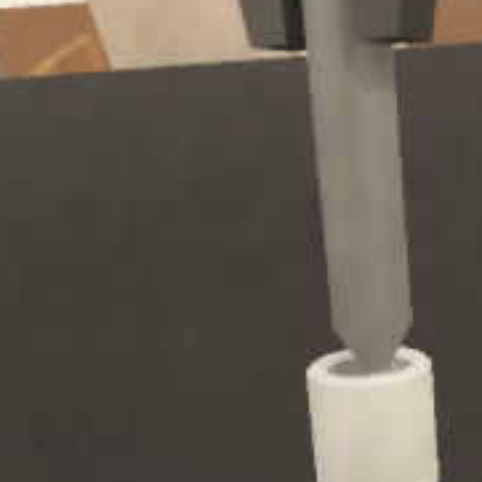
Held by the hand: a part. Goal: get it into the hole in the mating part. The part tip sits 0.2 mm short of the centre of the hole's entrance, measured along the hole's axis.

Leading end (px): (376, 367)
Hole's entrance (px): (369, 362)
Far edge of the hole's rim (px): (368, 351)
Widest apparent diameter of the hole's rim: 84 px
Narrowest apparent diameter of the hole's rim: 23 px
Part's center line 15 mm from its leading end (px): (361, 193)
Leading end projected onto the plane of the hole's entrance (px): (376, 369)
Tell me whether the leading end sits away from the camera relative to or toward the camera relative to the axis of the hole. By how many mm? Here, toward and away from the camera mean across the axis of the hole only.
2.4 mm toward
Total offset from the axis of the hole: 2.5 mm
